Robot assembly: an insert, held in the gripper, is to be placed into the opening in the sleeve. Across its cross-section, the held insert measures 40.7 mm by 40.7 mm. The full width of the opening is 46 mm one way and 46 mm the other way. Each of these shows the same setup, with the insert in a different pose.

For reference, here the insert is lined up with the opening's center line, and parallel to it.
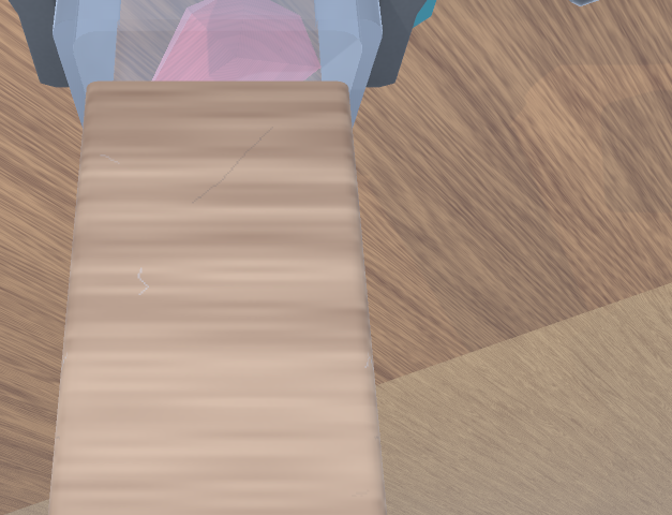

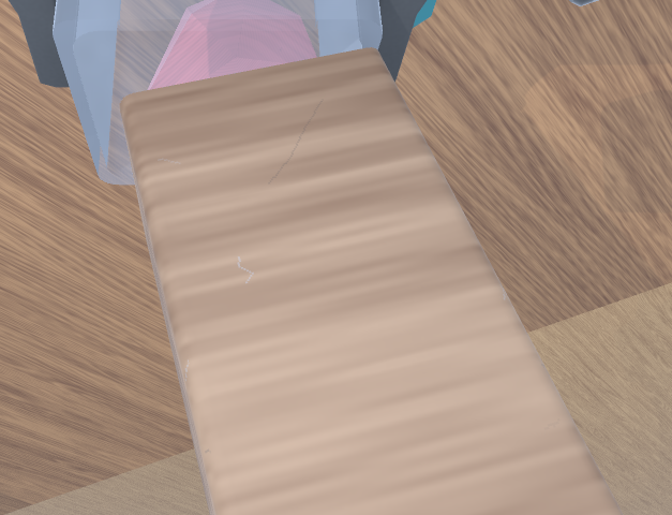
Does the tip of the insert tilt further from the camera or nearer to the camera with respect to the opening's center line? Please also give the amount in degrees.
further, 7.9°

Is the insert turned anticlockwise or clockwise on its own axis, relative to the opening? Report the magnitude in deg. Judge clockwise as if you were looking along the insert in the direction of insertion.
0.0°

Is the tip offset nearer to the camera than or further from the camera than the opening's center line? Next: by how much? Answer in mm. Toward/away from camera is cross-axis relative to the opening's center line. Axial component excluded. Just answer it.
nearer, 2.9 mm

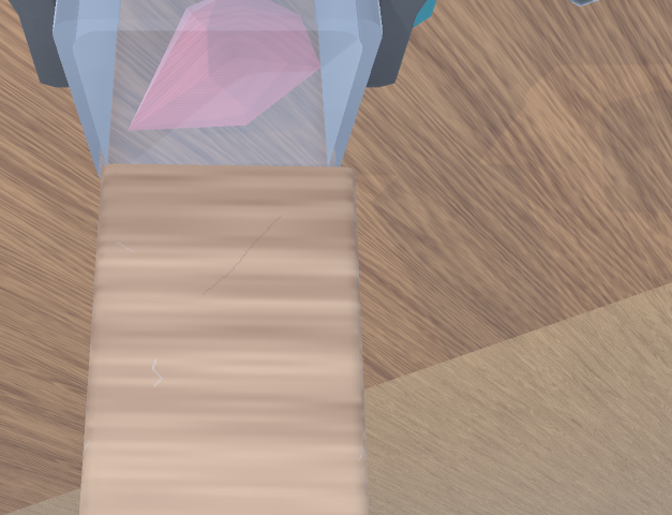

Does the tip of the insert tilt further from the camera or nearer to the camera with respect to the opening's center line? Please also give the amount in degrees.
nearer, 7.4°

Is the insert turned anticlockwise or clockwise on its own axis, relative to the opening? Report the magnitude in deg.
0.0°

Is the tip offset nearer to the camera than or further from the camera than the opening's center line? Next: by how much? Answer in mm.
further, 8.0 mm

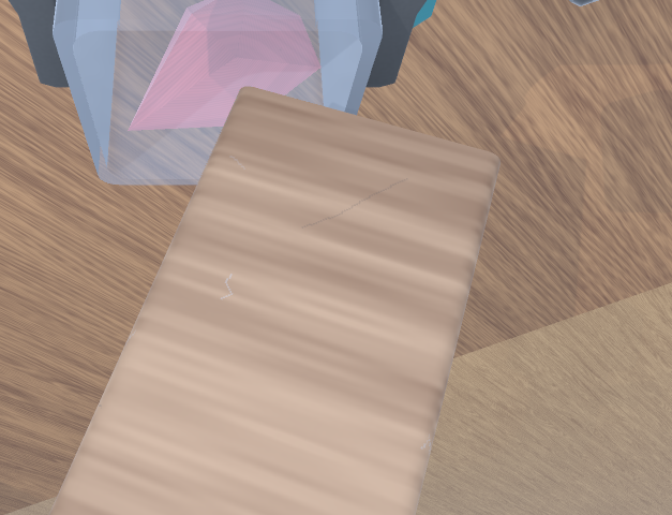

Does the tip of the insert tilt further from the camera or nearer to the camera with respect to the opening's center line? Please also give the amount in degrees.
further, 3.9°

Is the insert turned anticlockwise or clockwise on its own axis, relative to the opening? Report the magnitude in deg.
anticlockwise, 2.7°

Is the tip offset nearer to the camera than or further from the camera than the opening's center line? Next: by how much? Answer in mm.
further, 2.9 mm

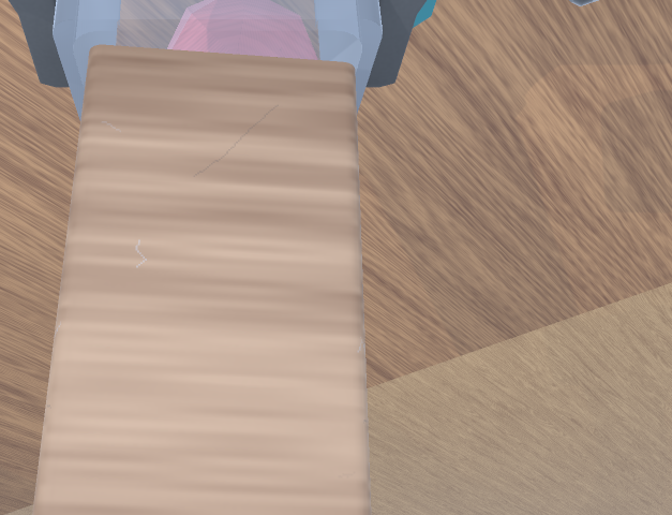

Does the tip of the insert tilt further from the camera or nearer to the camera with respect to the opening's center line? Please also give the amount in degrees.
nearer, 2.7°

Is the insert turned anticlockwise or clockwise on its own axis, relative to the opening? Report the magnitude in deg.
clockwise, 3.7°

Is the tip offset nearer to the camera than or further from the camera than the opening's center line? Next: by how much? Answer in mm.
nearer, 3.2 mm

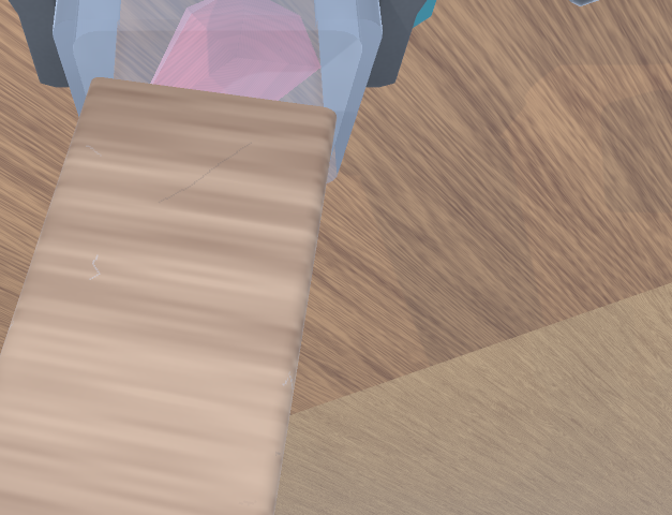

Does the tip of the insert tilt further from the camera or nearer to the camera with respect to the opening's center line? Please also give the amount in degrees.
further, 0.1°

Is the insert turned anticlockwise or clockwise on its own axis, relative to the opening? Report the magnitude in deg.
anticlockwise, 3.0°

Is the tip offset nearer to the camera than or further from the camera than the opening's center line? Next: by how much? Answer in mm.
further, 4.4 mm

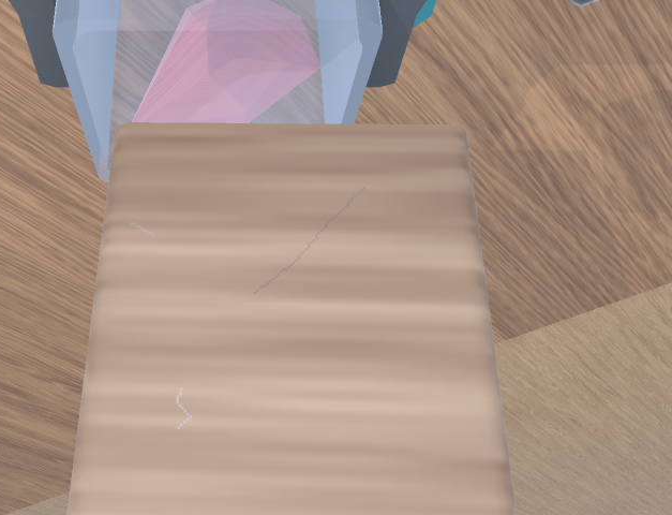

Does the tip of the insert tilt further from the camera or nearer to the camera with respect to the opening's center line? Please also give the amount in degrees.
further, 1.9°

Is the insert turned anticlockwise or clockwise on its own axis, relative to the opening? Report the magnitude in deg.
anticlockwise, 2.7°

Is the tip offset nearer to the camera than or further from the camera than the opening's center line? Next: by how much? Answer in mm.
nearer, 19.5 mm

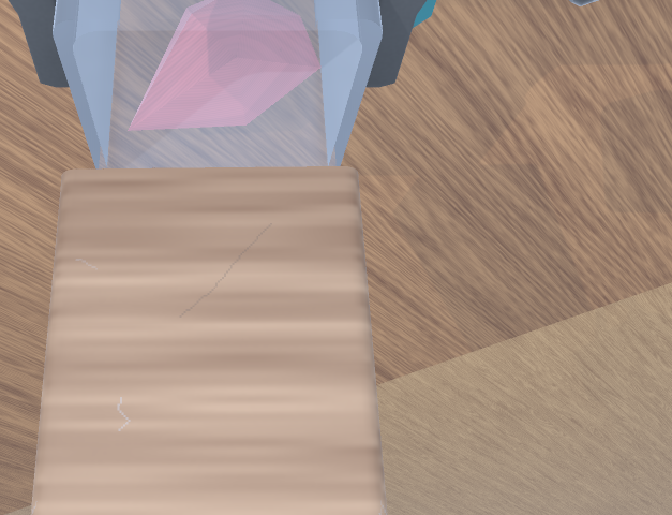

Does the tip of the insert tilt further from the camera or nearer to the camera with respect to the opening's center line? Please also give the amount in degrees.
nearer, 1.5°

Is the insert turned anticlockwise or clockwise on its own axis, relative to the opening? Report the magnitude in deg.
anticlockwise, 1.1°

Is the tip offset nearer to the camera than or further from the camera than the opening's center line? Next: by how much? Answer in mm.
nearer, 5.5 mm
